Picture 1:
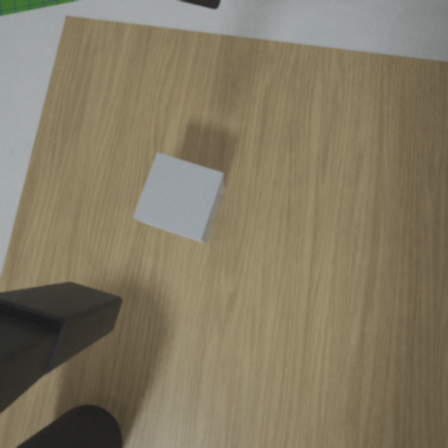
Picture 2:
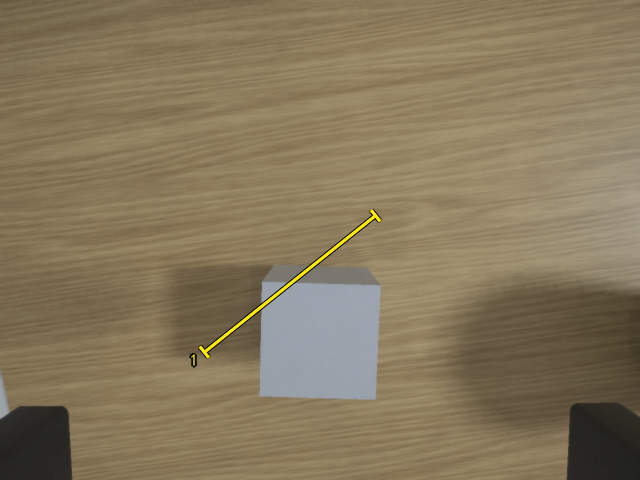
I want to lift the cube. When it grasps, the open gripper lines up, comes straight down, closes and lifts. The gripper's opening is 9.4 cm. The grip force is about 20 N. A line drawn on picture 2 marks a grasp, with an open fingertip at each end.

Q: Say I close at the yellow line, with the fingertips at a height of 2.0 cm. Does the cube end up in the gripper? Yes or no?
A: No
